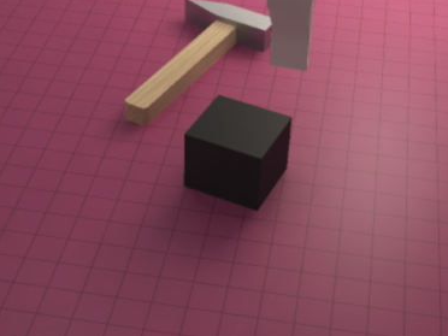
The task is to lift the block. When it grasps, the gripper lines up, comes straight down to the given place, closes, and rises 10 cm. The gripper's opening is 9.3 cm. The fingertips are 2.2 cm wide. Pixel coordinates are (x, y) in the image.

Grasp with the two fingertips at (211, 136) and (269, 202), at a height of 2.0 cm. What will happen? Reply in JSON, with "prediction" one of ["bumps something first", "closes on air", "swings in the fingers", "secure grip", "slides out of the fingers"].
{"prediction": "bumps something first"}
